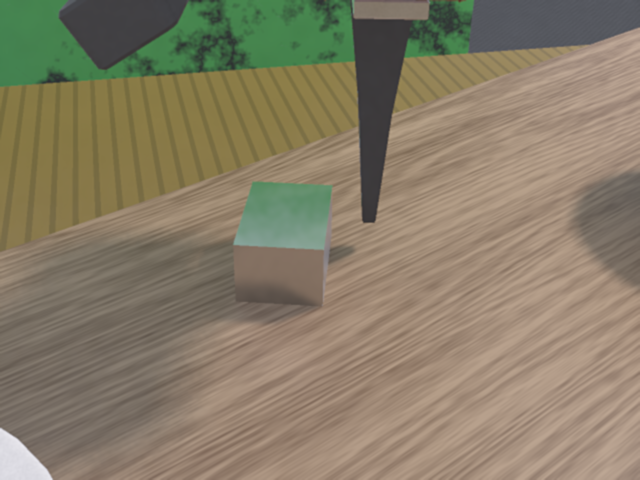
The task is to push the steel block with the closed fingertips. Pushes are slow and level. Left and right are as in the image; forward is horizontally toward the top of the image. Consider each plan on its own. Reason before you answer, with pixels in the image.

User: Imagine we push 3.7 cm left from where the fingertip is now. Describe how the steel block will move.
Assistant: Center of mass: (286, 241)
Path: (368, 220) to (285, 218)
Looking along the push, its line passes 2.1 cm right of the center of mass.
Pushing on the right turns it counterclockwise.
Answer: It slides, and turns counterclockwise by about 35° (seen from above).

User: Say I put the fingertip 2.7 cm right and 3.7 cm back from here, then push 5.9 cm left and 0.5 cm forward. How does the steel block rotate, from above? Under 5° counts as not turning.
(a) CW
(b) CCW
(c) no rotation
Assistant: Center of mass: (286, 241)
Path: (440, 267) to (294, 259)
Looking along the push, its line passes 1.2 cm left of the center of mass.
Pushing on the left turns it clockwise.
Answer: a

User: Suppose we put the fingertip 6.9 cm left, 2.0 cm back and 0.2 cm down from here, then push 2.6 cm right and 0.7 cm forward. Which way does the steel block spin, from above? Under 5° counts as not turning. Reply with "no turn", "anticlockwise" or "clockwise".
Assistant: Center of mass: (286, 241)
Path: (205, 246) to (267, 238)
Looking along the push, its line passes 0.9 cm left of the center of mass.
Pushing on the left turns it clockwise.
Answer: clockwise

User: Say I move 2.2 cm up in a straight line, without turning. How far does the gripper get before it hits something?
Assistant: Path of the gripper's tip: (368, 220) to (370, 174)
Height above the table: 1.2 cm to 3.4 cm
Nothing is in the way.
Answer: All the way

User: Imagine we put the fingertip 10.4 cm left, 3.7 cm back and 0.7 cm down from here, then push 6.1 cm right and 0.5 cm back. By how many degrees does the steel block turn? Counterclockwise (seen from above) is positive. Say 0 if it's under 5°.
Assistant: Center of mass: (286, 241)
Path: (116, 277) to (266, 285)
Looking along the push, its line passes 2.2 cm right of the center of mass.
Pushing on the right turns it counterclockwise.
Answer: 24
